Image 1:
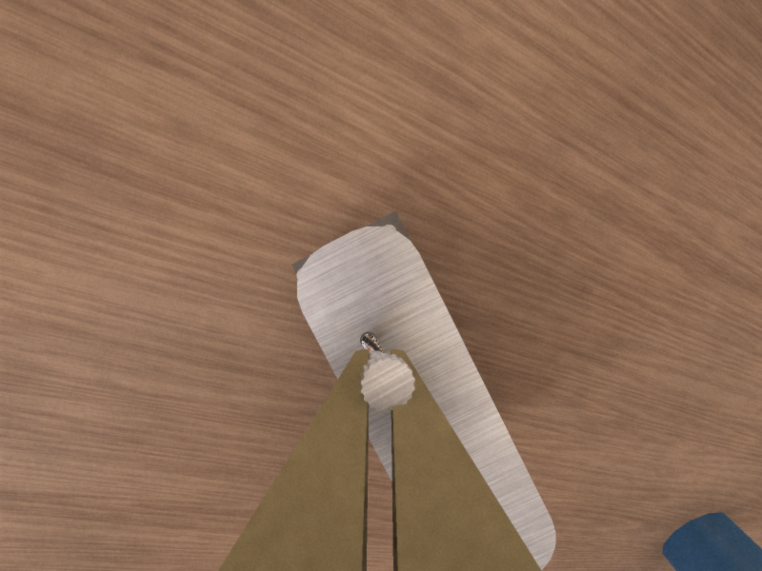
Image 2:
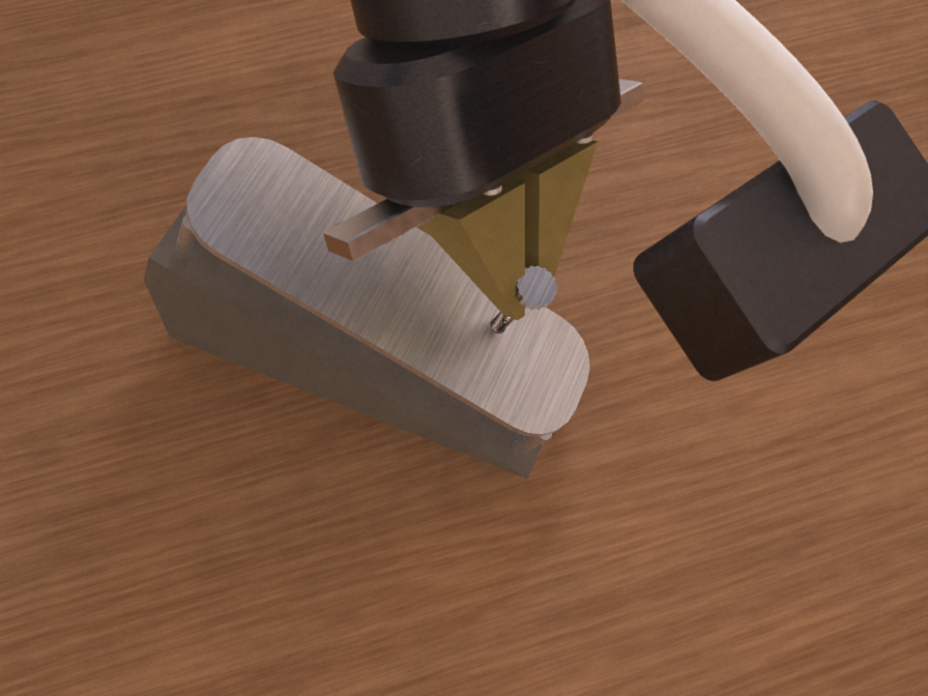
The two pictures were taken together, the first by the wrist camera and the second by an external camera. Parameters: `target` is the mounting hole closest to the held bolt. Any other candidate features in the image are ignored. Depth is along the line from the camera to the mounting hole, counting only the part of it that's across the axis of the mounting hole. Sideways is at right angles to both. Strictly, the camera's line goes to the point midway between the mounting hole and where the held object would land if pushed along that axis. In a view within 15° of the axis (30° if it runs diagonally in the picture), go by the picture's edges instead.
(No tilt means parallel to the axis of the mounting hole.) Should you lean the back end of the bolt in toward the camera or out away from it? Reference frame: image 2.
away
